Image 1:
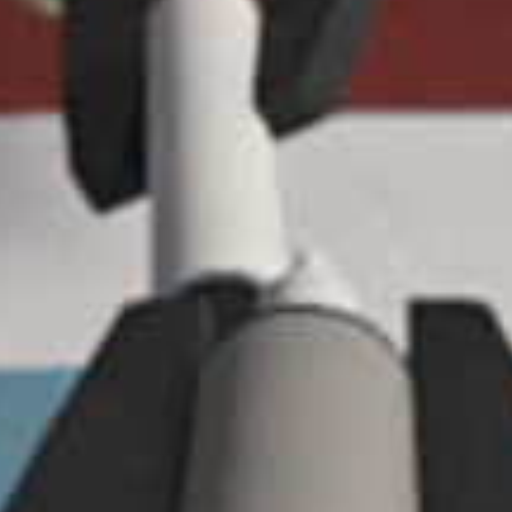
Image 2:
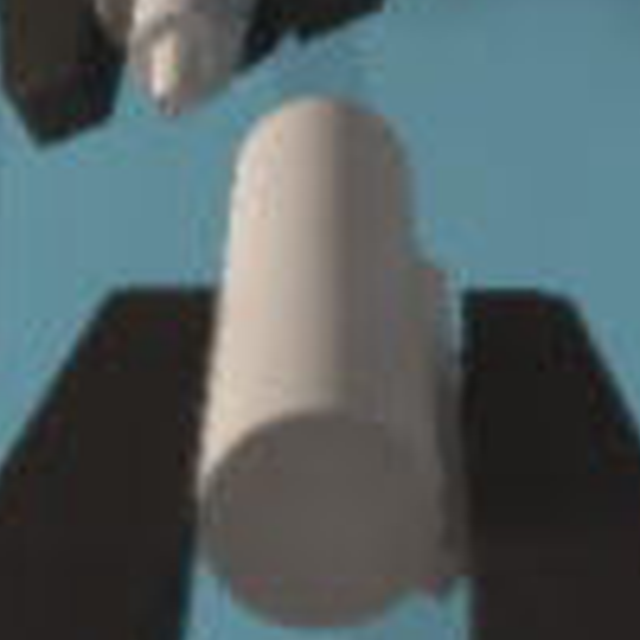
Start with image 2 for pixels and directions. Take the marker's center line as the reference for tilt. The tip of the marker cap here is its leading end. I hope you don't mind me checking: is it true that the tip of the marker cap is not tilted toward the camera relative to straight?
Yes

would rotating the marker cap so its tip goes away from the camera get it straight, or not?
no

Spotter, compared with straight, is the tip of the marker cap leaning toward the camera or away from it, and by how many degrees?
Away from the camera, 11°

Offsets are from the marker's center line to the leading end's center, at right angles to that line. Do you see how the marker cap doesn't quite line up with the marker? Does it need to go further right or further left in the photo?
It needs to go further left.

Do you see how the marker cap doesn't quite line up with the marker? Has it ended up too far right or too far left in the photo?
It's ended up too far right.

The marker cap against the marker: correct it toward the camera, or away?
toward the camera
